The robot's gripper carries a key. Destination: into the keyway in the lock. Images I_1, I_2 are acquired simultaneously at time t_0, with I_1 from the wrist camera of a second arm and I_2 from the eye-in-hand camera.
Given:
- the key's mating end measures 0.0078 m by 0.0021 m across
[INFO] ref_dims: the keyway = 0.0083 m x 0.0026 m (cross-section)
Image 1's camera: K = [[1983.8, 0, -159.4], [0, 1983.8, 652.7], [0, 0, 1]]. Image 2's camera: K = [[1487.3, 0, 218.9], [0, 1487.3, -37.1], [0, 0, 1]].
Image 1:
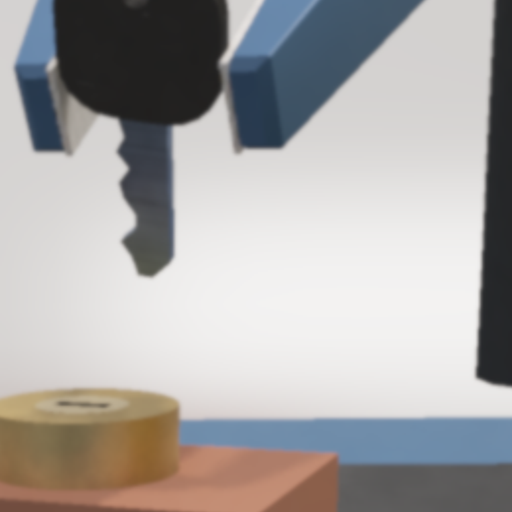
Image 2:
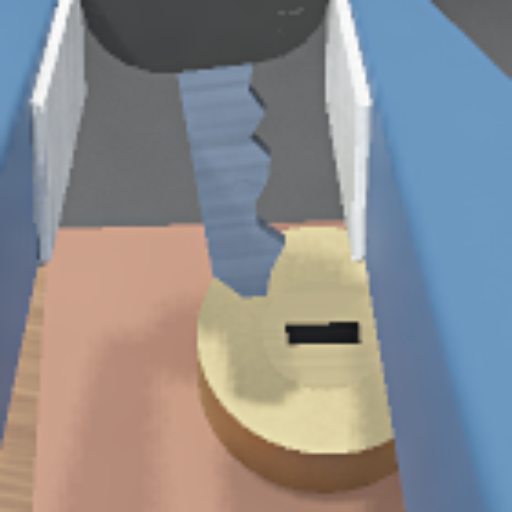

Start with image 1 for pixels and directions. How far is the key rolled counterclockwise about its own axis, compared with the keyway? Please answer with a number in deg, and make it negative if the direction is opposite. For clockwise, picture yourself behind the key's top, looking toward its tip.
-2
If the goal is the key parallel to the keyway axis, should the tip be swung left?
yes
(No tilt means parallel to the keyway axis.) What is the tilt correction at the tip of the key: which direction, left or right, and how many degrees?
Left, 2°
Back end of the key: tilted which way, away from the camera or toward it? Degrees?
Toward the camera, 28°
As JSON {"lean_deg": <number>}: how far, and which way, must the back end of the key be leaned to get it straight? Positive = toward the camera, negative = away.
{"lean_deg": -28}
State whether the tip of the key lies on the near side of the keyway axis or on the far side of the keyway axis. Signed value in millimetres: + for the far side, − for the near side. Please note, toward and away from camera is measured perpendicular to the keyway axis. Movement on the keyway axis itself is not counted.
2.1
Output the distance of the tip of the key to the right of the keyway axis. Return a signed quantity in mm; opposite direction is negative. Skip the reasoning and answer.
9.6
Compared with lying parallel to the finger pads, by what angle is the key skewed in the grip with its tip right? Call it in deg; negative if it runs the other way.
-8
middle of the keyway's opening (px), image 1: (81, 404)
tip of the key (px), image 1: (147, 273)
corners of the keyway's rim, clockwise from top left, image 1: (52, 405), (59, 402), (111, 404), (105, 407)
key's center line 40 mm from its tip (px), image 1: (139, 16)
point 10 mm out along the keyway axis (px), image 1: (81, 336)
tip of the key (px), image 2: (255, 291)
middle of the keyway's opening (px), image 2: (323, 333)
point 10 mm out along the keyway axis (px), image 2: (328, 286)
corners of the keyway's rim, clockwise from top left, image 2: (285, 324), (359, 322), (361, 343), (287, 345)
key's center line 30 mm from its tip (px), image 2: (210, 16)
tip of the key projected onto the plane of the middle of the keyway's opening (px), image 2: (252, 379)
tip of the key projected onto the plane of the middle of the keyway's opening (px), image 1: (147, 400)
